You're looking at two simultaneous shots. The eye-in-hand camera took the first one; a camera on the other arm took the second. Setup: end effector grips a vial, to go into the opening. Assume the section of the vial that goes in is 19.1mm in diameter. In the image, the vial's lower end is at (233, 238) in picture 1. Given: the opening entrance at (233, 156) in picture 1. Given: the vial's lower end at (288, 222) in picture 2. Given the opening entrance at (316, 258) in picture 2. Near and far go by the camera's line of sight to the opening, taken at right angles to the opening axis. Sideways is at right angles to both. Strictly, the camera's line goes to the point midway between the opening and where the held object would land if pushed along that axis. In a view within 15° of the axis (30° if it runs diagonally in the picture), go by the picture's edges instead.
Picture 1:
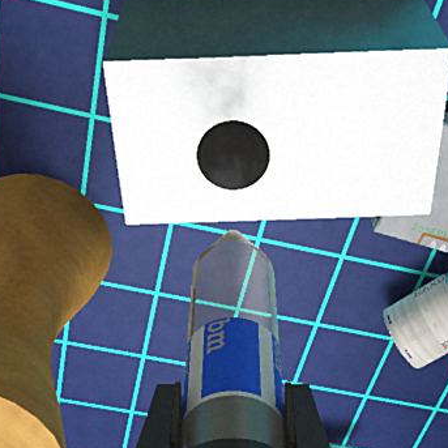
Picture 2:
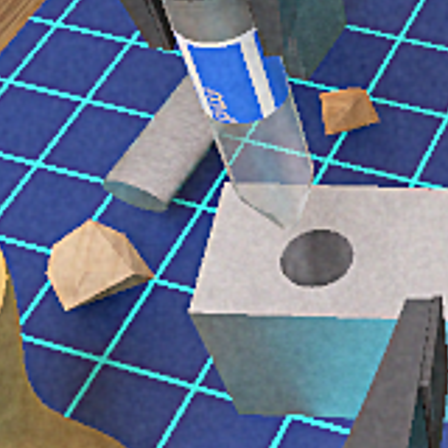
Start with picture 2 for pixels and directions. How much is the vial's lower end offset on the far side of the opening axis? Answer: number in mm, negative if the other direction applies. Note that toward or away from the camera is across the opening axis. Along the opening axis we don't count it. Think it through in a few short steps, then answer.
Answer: Picture 2: tip at (288, 222), opening at (316, 258)
Picture 1: tip at (233, 238), opening at (233, 156)
Let g be the gap along the axis, d the offset away from picture 2's camera, and s the offset to the right in picture 2
s ≈ -4.0 mm
In picture 2 it looks 10.3 mm out along the axis: 0.63 g + 0.78 d + 0.01 s = 10.3
In picture 1 it looks 19.4 mm out along the axis: 0.43 g - 0.81 d - 0.4 s = 19.4
Solving: g = 26.3 mm, d = -8.0 mm
Final answer: -8.0
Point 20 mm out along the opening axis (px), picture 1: (233, 192)
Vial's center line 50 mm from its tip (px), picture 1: (233, 368)
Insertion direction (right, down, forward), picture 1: [0.00, -0.67, 0.75]
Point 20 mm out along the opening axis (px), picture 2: (302, 211)
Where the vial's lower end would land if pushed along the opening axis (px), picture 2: (309, 284)
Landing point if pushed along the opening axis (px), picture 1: (233, 187)
